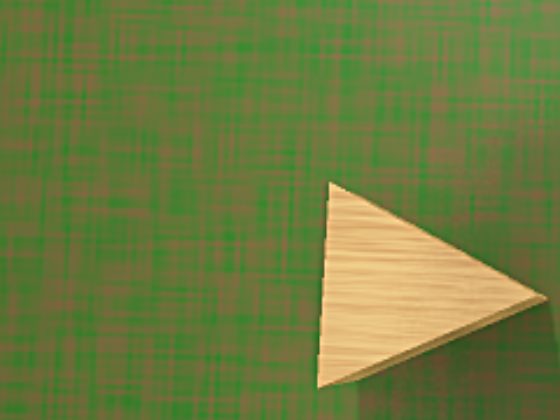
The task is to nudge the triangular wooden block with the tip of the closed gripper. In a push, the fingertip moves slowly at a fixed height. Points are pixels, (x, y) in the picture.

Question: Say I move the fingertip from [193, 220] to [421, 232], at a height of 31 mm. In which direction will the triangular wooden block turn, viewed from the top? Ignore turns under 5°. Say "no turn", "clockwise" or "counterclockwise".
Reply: clockwise
